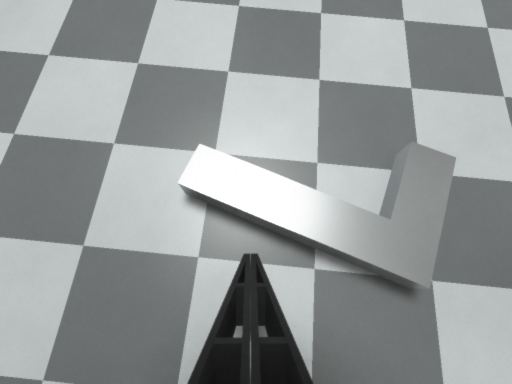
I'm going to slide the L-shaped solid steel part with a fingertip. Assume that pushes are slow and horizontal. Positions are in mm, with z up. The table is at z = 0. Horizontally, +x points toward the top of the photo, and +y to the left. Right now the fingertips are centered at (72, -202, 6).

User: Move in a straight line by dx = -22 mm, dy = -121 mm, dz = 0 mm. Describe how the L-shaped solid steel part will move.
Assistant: It slides along with almost no turn.
